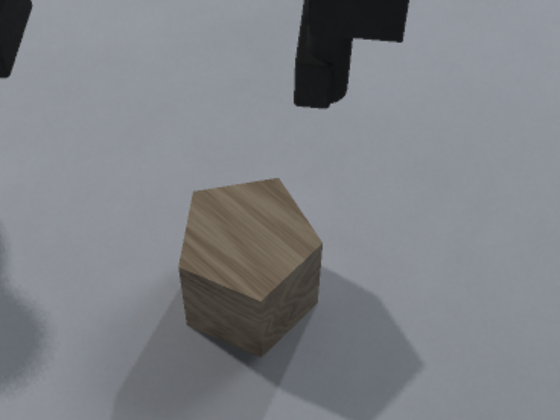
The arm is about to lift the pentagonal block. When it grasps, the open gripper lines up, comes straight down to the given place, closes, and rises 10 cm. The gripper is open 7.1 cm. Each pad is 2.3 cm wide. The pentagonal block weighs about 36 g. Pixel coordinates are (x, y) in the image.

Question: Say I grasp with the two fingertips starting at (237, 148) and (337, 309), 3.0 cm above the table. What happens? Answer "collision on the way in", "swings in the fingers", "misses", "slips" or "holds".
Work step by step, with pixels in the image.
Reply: Way in: clear.
The fingers overlap it by 1.1 cm from their tips.
Width at the pads: 3.8 cm
Once gripped, the pads press on it about 20° from head-on.
Weight: about 36 g
Center of mass: (247, 266), 1.4 cm horizontally from the middle of where it's gripped
The pads can hold that.
Answer: holds
